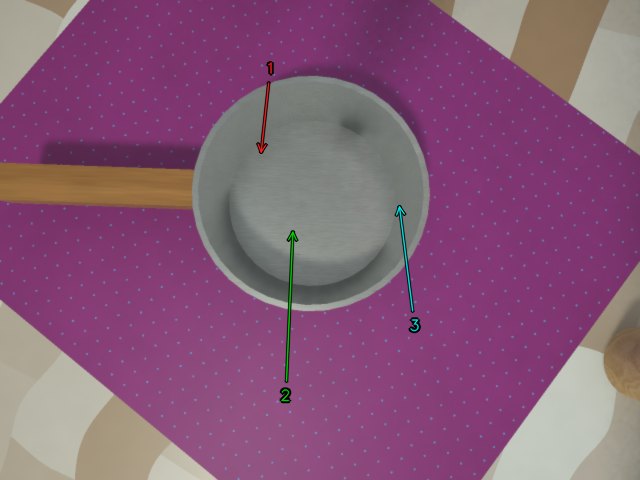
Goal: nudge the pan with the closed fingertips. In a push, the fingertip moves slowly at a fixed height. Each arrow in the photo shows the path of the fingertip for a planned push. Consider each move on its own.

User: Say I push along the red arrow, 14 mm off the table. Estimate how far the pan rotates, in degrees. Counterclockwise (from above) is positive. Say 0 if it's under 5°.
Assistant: 15

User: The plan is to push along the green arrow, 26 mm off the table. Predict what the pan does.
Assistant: It slides along with almost no turn.

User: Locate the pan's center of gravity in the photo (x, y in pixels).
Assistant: (296, 198)
